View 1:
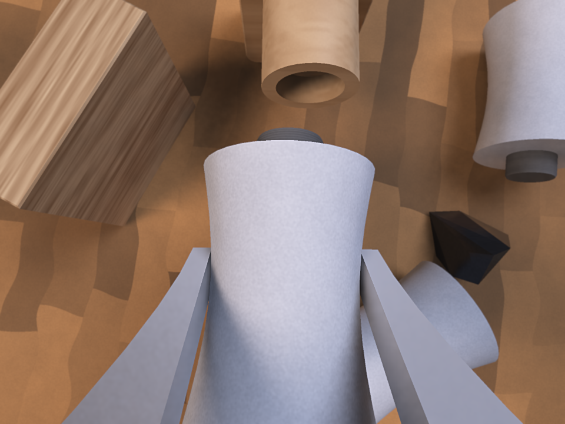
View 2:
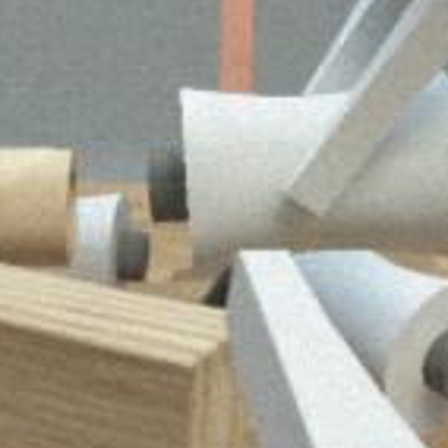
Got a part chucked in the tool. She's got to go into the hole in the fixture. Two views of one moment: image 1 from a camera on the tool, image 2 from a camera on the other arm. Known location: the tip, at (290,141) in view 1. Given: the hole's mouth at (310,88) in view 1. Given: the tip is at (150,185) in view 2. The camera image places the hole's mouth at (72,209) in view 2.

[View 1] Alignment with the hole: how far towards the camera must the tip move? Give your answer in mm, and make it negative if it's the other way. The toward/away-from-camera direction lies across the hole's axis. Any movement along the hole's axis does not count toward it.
-9.2

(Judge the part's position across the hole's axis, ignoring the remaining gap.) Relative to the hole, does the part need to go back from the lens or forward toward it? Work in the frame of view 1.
Back from the lens, 9.2 mm.

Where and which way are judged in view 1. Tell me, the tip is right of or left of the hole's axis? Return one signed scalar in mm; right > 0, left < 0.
-6.2

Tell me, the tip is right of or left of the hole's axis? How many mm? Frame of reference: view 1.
6.2 mm left
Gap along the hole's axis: 20.9 mm
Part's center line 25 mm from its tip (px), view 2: (246,178)
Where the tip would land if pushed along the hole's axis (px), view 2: (69,183)
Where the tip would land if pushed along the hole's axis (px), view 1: (290,75)

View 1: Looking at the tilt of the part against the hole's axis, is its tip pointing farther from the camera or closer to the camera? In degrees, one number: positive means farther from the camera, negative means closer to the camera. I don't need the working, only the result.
6

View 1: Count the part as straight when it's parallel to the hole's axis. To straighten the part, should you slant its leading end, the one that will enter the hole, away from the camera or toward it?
toward

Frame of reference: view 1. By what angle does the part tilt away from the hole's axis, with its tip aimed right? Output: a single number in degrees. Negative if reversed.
1
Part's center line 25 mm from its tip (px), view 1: (287,224)
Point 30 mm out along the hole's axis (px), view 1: (309,178)
